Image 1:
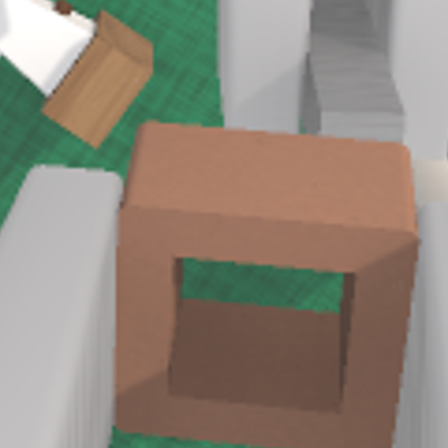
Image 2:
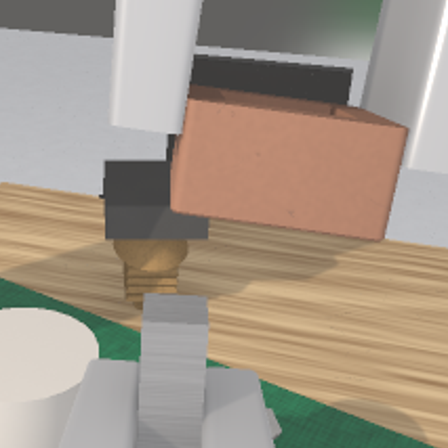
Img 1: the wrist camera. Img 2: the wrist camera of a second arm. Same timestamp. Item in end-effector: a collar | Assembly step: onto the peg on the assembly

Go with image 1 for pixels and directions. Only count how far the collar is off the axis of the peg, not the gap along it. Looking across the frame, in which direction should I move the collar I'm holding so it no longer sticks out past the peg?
To the right.

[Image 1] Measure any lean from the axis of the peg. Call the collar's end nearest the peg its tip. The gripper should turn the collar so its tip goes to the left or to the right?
So the tip goes to the left.

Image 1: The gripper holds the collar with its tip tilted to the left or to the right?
The tip is tilted to the right.

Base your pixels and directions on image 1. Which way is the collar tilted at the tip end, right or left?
Right

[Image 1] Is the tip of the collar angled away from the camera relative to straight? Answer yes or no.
no

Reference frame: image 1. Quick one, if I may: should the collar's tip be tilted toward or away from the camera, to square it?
Away
